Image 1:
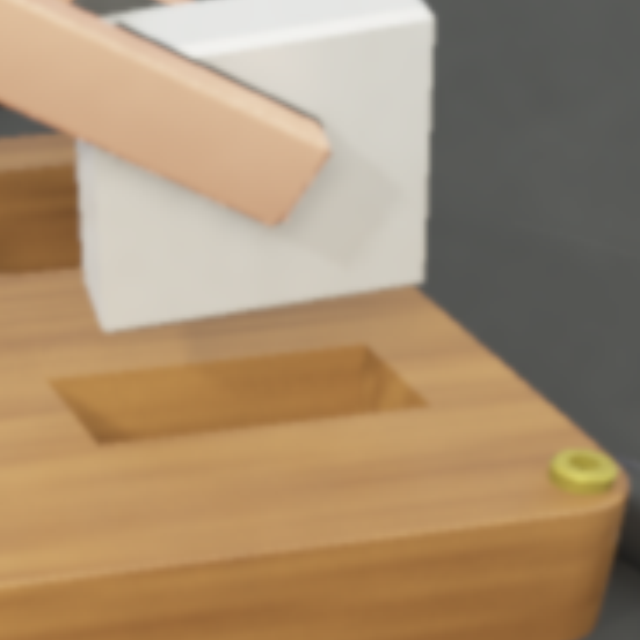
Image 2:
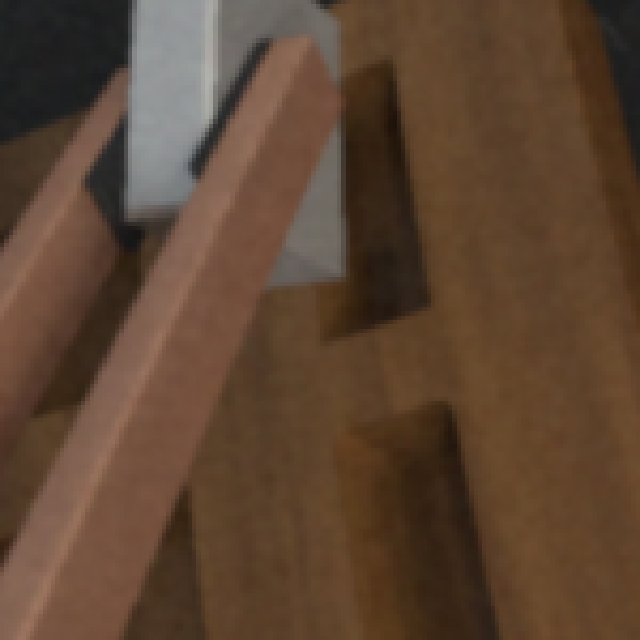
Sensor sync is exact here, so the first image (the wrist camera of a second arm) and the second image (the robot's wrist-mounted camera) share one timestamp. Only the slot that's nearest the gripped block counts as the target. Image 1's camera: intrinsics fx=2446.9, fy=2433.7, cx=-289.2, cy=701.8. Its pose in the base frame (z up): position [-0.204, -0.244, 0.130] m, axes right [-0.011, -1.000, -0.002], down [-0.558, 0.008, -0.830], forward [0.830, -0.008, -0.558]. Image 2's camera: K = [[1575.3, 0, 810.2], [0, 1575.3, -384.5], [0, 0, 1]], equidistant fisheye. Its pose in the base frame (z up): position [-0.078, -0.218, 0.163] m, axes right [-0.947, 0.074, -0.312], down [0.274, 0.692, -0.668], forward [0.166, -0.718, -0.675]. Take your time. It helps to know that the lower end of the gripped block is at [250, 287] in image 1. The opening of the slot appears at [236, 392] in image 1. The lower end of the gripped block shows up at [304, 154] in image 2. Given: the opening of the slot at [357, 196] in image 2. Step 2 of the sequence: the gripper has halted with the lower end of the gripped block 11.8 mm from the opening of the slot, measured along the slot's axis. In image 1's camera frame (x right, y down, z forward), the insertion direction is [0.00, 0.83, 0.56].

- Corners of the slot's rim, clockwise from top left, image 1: [45, 379], [365, 343], [432, 406], [98, 445]

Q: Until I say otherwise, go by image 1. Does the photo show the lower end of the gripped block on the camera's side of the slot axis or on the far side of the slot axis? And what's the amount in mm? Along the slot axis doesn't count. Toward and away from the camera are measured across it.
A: Camera's side, 0.1 mm

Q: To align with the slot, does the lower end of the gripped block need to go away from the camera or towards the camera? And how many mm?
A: Away, 0.1 mm
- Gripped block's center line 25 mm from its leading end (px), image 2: [189, 79]
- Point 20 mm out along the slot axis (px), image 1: [261, 210]
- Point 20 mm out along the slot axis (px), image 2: [263, 123]

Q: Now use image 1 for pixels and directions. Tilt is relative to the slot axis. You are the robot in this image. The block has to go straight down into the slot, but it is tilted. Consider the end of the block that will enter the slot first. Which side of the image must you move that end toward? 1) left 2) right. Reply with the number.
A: 1

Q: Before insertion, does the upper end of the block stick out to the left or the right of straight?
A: left
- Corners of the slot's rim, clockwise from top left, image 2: [293, 97], [392, 55], [432, 307], [321, 346]
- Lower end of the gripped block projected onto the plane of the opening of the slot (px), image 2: [357, 196]

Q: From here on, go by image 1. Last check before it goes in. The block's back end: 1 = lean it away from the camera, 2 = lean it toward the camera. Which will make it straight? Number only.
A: 1

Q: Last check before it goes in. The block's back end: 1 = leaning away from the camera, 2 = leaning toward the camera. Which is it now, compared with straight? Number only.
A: 2

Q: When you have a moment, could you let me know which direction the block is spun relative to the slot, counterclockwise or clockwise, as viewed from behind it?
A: Clockwise

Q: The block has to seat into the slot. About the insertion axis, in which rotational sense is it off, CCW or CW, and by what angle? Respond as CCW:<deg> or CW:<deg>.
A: CW:11
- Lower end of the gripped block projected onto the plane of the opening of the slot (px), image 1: [236, 393]
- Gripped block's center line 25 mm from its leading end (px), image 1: [248, 56]
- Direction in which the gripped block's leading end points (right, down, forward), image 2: [0.21, 0.58, 0.79]

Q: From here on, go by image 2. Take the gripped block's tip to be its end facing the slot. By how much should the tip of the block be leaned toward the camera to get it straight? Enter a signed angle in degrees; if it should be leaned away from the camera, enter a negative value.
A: 9°

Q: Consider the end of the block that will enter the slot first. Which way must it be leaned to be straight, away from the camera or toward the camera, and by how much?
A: Toward the camera, 9°
